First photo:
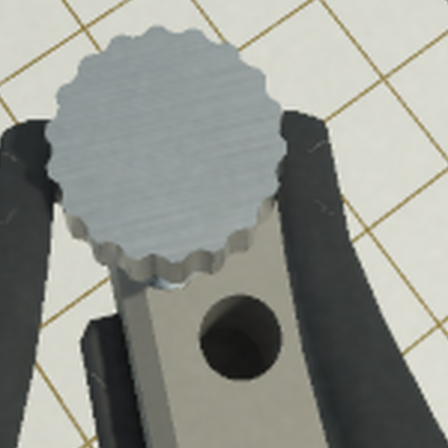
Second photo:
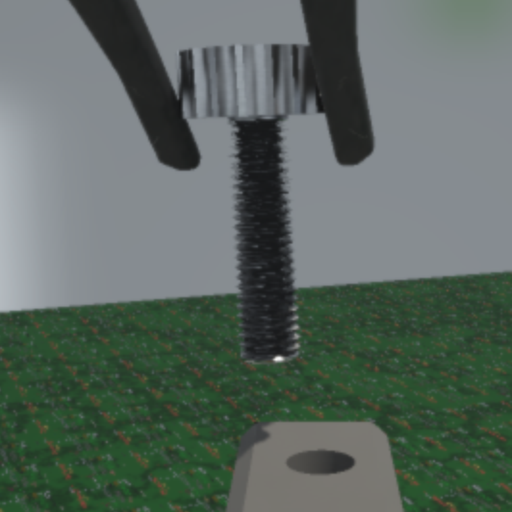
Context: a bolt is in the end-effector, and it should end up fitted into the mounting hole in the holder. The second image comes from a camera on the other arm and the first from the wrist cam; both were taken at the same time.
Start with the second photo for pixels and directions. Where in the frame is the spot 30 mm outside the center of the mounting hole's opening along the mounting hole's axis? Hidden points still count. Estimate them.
(319, 226)
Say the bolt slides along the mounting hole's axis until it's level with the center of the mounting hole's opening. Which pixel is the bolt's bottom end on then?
(271, 441)
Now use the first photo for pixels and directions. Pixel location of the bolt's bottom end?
(168, 252)
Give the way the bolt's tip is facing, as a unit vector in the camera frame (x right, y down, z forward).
[-0.03, 0.47, 0.88]
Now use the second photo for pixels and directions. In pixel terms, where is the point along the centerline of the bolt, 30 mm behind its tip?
(258, 124)
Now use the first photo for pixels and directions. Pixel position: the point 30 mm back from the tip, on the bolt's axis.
(166, 170)
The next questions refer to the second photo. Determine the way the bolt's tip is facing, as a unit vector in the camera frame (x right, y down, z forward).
[0.04, 0.98, 0.22]
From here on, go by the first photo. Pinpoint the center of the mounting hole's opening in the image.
(240, 337)
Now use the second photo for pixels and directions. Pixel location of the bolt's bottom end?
(270, 357)
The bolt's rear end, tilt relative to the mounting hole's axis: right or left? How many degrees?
Left, 2°
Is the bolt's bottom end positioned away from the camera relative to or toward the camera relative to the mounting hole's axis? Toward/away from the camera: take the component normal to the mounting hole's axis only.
Away
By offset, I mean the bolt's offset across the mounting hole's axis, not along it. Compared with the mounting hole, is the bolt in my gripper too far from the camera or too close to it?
It's too far from the camera.
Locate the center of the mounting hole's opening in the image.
(320, 461)
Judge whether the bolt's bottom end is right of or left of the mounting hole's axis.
Left
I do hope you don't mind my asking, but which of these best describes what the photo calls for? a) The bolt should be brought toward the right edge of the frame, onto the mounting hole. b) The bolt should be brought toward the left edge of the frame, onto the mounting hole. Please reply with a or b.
a
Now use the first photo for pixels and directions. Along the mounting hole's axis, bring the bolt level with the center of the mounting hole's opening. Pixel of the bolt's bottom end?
(164, 274)
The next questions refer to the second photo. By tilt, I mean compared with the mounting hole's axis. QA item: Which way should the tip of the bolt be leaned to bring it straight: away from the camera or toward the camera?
The tip should be leaned 2° away from the camera.
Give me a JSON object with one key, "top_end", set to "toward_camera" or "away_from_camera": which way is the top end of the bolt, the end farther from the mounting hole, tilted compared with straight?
{"top_end": "away_from_camera"}
